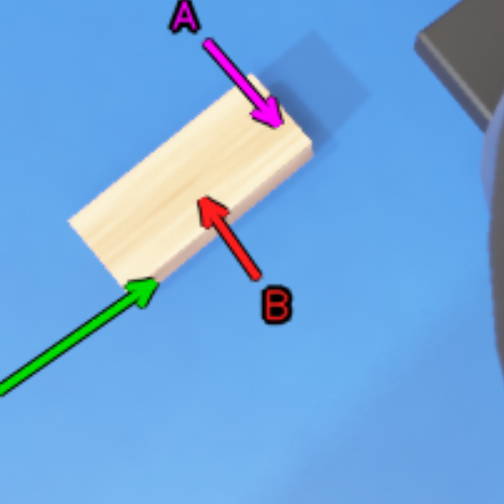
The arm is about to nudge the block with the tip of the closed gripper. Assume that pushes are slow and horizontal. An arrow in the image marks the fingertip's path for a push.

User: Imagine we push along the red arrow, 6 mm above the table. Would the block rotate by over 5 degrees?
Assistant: No.
